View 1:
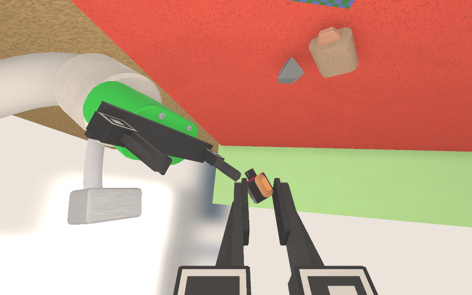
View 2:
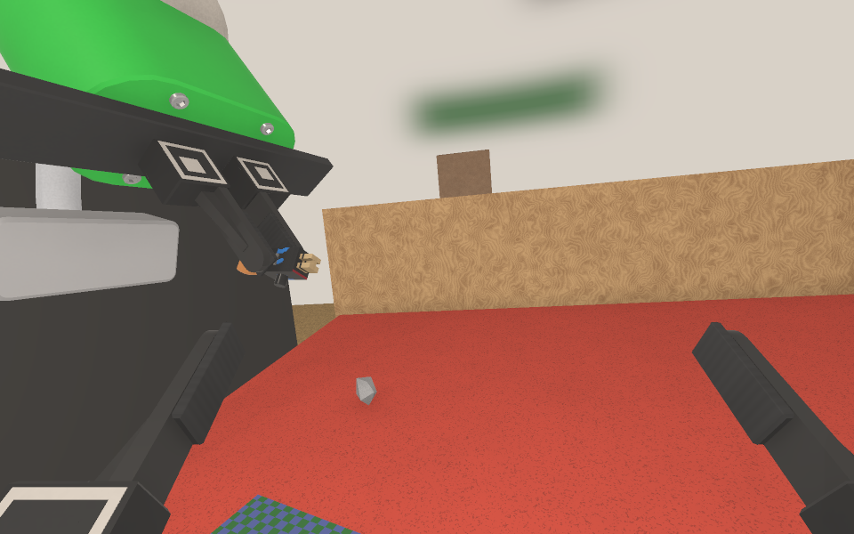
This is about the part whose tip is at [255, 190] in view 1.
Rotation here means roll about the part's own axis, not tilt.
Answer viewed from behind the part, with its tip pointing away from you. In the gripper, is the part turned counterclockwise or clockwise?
counterclockwise

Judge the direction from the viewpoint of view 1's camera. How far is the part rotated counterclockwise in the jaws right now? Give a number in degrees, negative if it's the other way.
28.8
